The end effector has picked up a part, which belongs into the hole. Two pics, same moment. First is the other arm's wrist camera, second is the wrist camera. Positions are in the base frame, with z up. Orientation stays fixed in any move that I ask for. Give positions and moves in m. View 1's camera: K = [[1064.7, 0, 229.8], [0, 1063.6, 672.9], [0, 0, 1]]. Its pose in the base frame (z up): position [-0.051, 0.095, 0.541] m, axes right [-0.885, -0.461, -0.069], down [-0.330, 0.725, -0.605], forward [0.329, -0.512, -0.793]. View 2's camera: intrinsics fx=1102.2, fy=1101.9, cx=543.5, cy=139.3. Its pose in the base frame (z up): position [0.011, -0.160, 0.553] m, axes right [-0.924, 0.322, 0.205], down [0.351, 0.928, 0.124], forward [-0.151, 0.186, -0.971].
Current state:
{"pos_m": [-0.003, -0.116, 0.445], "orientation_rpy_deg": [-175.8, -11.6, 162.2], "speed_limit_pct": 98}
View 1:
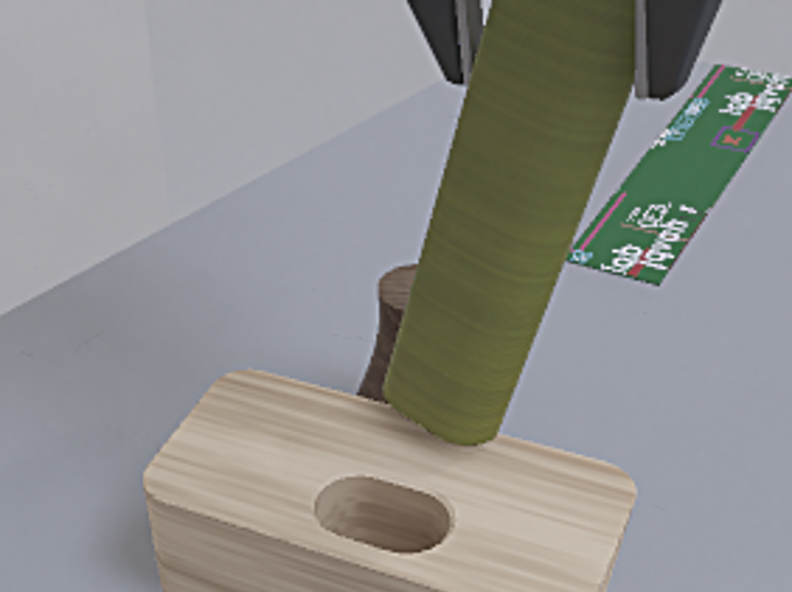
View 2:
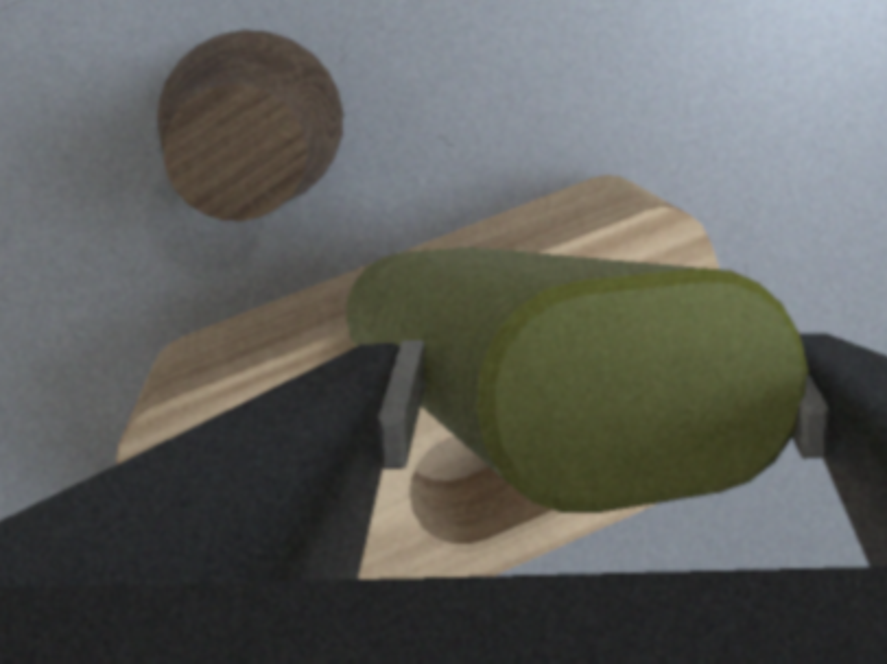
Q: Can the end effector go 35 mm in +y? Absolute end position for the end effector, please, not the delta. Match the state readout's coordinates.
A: [-0.003, -0.081, 0.445]
